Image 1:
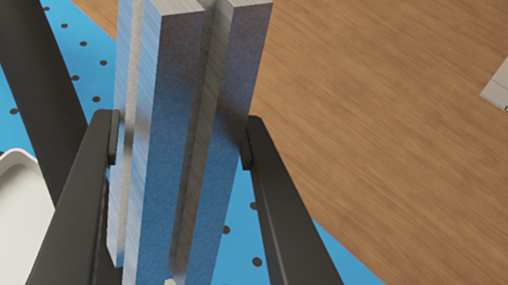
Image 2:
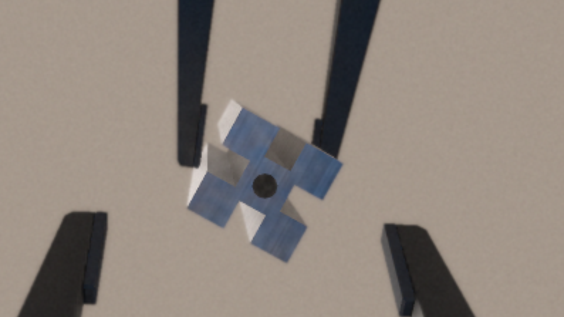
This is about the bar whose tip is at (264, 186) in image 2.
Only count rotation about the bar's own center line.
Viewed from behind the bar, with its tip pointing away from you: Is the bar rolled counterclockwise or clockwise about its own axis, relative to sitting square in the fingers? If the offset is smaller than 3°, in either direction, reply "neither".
Counterclockwise
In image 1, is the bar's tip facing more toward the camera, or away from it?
Away
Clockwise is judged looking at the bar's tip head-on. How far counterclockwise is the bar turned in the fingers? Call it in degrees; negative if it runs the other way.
-21
